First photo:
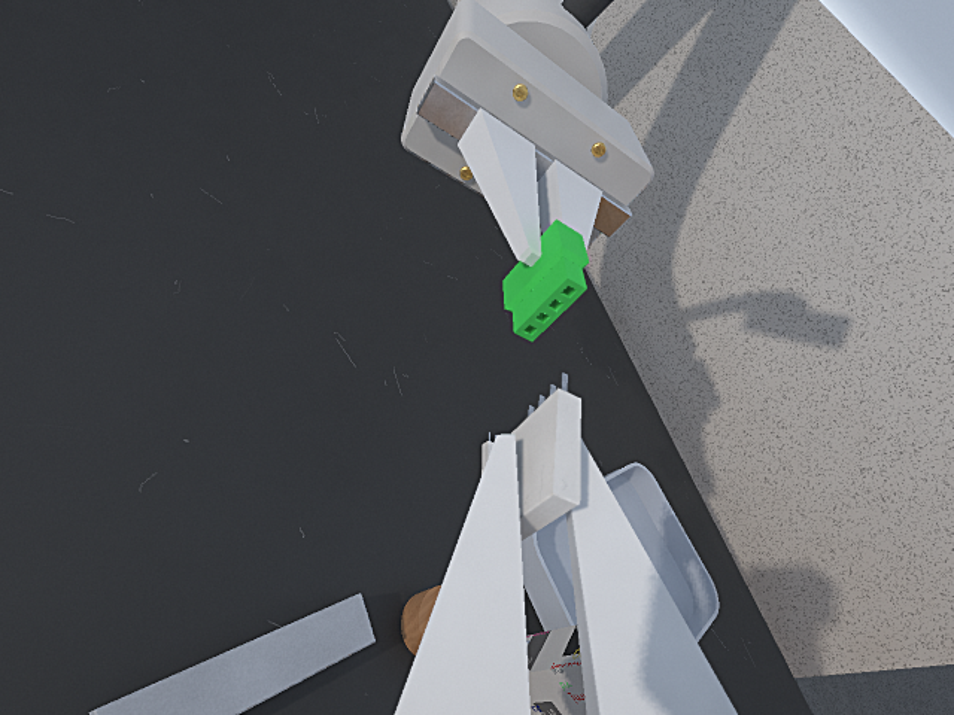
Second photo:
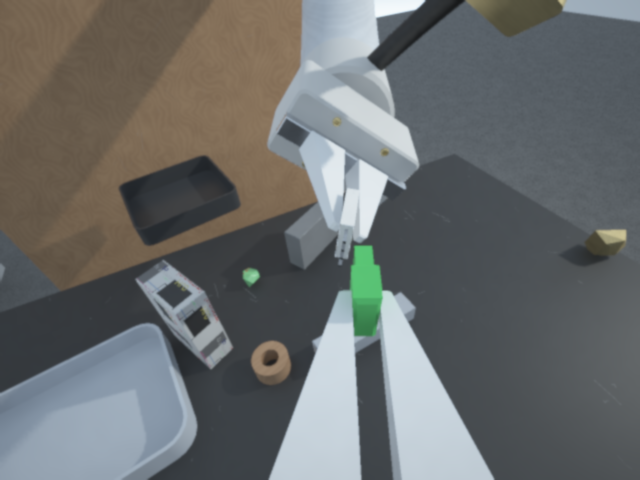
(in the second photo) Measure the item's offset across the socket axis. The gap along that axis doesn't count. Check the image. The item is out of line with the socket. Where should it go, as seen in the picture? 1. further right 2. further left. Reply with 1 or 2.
1

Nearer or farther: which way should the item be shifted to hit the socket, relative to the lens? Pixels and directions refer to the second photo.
Nearer

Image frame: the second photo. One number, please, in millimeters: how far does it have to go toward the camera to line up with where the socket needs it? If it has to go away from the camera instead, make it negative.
+11.4 mm

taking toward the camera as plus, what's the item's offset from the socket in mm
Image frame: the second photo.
-11.4 mm

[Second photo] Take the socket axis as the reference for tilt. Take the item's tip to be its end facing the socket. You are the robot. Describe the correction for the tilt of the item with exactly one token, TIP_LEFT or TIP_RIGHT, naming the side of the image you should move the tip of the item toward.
TIP_RIGHT

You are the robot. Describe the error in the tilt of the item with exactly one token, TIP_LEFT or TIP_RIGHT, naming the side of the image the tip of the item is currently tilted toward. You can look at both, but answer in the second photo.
TIP_LEFT

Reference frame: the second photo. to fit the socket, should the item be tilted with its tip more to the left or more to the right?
right

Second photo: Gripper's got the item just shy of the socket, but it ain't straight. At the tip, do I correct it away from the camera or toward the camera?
Away
